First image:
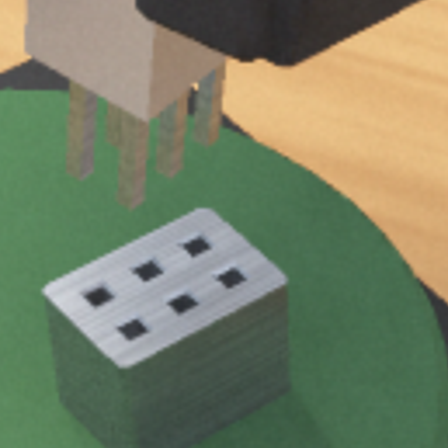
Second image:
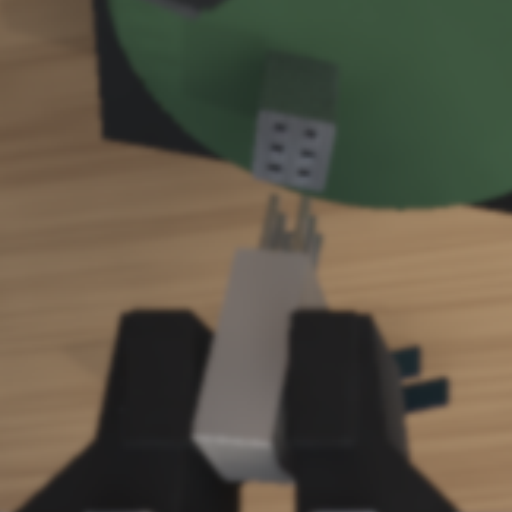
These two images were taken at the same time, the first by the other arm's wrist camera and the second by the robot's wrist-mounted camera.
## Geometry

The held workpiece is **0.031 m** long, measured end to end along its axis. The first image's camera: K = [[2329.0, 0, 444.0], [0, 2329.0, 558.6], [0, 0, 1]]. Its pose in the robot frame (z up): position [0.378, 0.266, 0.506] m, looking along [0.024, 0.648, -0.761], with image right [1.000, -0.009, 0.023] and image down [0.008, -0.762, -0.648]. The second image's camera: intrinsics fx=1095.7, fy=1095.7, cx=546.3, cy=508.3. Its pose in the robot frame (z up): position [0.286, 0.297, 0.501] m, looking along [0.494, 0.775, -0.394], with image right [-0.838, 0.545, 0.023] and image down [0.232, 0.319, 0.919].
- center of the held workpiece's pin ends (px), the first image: (143, 155)
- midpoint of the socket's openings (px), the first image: (165, 284)
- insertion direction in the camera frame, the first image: [-0.02, 0.65, 0.76]
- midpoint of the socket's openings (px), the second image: (292, 152)
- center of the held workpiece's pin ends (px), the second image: (298, 216)
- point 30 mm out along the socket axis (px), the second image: (273, 374)
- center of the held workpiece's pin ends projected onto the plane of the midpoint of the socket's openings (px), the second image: (303, 155)
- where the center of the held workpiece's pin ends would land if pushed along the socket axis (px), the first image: (154, 272)
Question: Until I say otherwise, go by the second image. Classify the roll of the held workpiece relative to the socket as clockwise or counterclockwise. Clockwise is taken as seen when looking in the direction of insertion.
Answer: counterclockwise
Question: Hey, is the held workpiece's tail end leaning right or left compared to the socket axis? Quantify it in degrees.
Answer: left, 6°
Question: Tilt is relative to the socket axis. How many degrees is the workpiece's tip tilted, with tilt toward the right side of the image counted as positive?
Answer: 6°
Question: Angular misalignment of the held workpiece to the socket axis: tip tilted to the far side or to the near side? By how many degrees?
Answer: near side, 5°
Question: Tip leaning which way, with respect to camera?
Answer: Toward the camera.
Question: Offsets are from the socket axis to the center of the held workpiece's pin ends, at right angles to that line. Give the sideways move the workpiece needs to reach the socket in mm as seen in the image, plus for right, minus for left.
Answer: -1.2 mm
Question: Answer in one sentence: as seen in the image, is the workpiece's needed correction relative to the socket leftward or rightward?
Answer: Its needed correction is leftward.
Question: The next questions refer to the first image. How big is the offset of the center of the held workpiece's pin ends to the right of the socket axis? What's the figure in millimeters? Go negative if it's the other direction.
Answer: -0.6
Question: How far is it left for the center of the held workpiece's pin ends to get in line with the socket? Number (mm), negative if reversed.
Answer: -0.6
